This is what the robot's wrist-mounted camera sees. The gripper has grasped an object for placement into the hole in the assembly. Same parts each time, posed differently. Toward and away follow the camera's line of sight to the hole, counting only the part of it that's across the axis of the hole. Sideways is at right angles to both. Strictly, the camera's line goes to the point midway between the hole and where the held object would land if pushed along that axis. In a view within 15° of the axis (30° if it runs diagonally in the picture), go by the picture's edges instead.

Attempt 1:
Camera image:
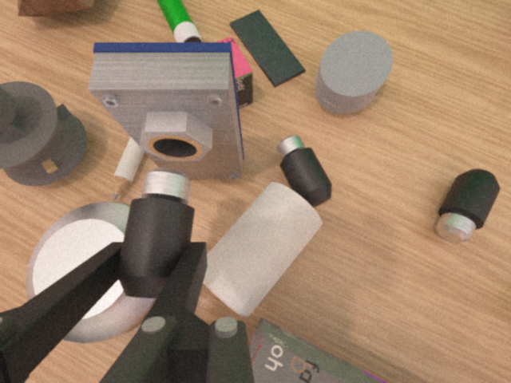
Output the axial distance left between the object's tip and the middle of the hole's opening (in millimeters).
14

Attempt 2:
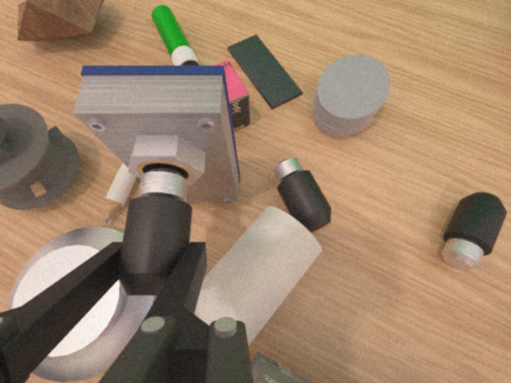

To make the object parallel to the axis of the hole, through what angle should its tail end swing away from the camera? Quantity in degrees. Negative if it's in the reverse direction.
0

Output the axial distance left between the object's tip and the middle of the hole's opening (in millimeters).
1
